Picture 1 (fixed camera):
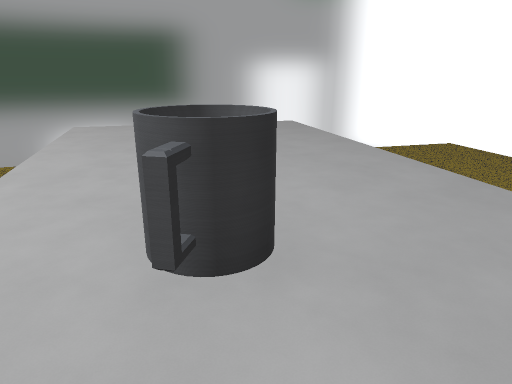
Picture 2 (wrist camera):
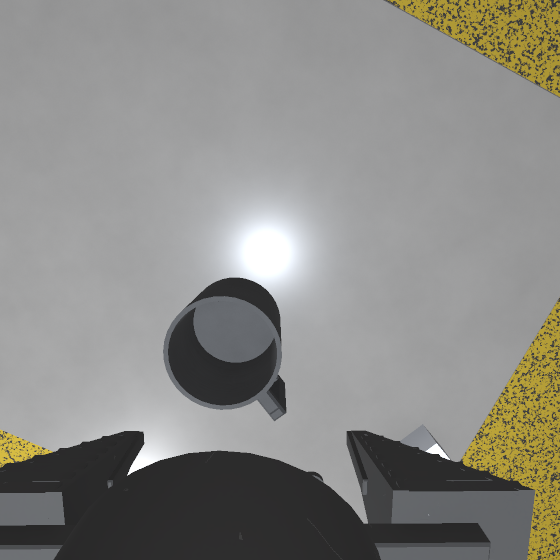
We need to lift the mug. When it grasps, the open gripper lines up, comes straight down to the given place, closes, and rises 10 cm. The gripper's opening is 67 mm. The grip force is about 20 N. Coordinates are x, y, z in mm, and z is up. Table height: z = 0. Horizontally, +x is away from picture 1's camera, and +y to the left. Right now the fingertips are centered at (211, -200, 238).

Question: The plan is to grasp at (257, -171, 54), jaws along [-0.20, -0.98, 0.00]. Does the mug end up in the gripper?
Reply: No
